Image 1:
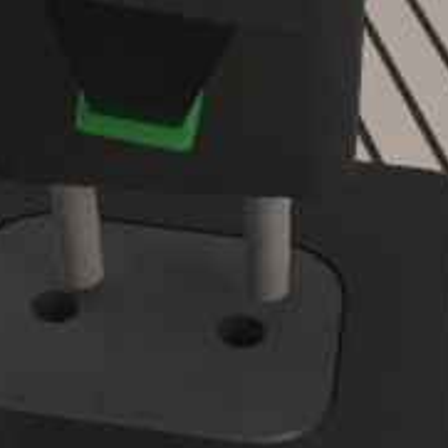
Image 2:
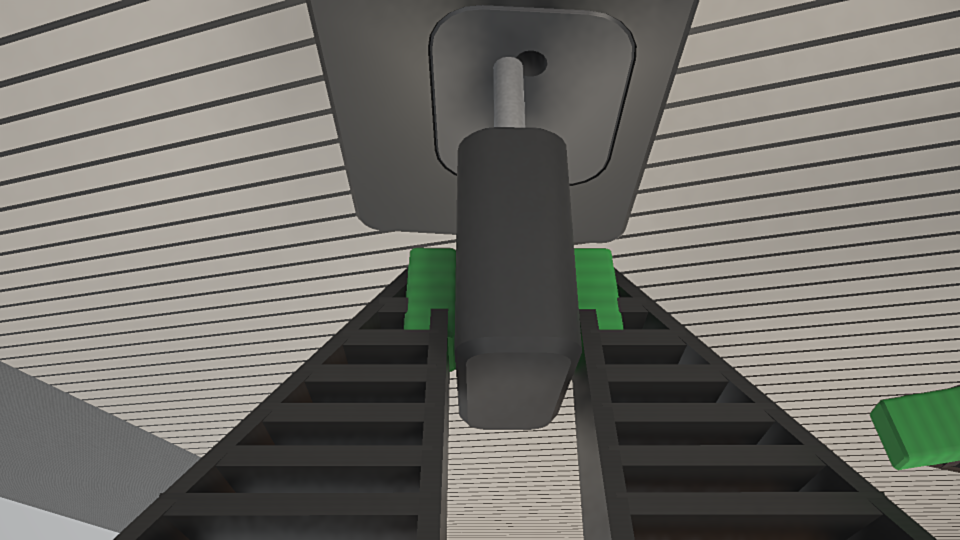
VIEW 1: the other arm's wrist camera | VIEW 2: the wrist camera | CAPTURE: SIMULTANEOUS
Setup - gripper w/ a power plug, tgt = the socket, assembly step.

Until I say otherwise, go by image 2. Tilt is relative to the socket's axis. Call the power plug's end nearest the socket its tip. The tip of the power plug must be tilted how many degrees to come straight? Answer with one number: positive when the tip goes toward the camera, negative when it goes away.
-4.7°
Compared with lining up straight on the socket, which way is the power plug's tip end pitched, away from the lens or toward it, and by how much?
Toward the lens, 4.7°
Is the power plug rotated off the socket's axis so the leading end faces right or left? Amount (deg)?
left, 3.8 deg
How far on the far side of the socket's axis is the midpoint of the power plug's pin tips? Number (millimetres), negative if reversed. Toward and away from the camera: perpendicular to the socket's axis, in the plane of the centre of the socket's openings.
-2.1
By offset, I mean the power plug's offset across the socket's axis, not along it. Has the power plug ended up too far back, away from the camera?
No
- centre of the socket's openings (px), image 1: (147, 318)
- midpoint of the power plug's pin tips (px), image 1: (173, 284)
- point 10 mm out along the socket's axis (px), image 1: (152, 241)
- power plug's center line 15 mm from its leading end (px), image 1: (167, 169)
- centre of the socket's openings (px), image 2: (526, 108)
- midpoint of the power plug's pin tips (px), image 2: (505, 107)
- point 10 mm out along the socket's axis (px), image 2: (524, 154)
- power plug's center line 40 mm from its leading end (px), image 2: (511, 339)
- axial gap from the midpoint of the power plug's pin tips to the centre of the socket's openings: 2.1 mm
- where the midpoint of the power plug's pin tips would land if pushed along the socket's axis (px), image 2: (505, 98)
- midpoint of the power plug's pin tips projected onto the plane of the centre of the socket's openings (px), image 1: (172, 299)
